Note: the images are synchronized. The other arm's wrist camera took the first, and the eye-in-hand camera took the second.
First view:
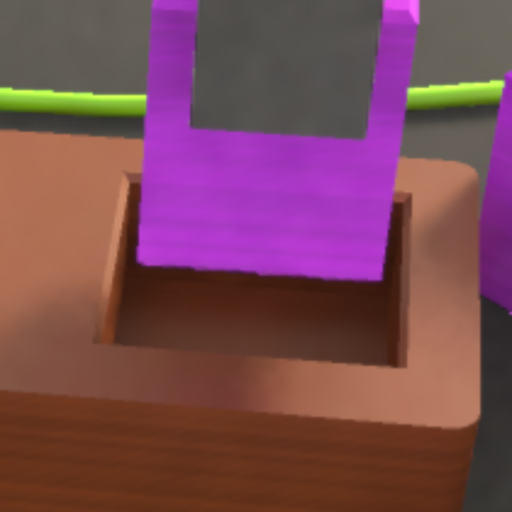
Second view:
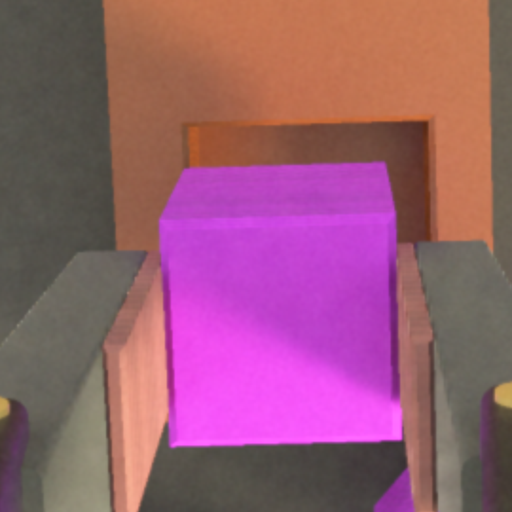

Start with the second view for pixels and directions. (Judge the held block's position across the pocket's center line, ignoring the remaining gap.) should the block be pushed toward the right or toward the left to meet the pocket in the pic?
toward the right
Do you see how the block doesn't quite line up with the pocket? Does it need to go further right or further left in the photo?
It needs to go further right.
